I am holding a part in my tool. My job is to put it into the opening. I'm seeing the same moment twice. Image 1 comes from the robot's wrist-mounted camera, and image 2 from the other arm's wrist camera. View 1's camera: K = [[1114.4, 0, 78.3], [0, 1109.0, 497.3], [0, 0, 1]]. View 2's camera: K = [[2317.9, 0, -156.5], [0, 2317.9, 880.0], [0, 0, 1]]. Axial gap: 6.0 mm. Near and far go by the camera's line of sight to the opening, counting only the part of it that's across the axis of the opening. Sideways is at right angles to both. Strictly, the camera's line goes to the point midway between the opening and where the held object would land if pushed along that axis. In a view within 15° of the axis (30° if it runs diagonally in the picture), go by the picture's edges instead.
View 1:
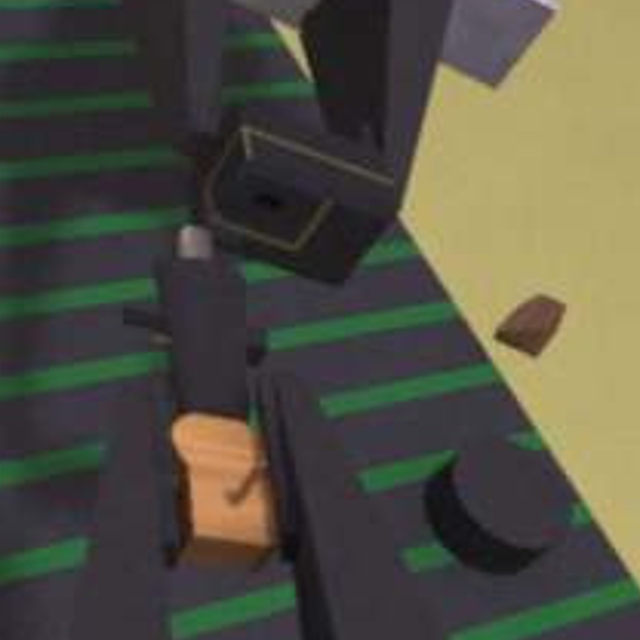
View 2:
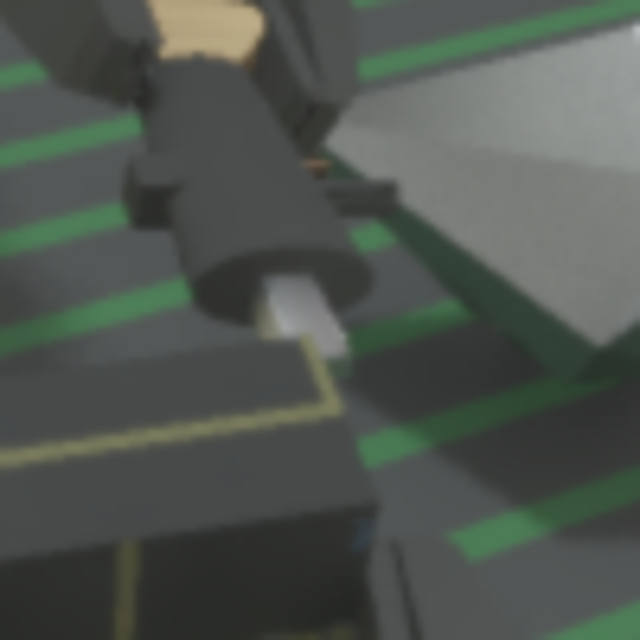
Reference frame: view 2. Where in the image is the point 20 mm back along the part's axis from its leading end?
(239, 192)
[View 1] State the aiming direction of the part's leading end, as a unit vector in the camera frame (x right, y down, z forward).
[0.00, -0.82, 0.57]
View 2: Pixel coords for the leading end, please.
(319, 366)
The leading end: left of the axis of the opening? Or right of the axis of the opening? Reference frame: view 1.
Left
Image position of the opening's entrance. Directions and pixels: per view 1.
(268, 201)
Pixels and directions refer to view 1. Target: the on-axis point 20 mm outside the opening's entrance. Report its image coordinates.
(287, 294)
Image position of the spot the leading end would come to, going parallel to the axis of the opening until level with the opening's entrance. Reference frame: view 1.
(192, 206)
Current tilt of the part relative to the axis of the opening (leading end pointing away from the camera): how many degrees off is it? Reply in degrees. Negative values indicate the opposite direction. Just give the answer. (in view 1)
-3
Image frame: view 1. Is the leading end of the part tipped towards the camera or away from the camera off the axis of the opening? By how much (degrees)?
3 deg towards
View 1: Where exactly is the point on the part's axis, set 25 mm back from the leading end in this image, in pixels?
(208, 364)
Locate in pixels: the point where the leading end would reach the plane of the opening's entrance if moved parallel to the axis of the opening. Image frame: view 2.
(344, 429)
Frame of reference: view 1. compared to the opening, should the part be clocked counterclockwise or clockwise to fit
clockwise
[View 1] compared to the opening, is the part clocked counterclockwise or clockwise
counterclockwise
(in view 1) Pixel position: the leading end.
(196, 233)
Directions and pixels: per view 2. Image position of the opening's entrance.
(198, 394)
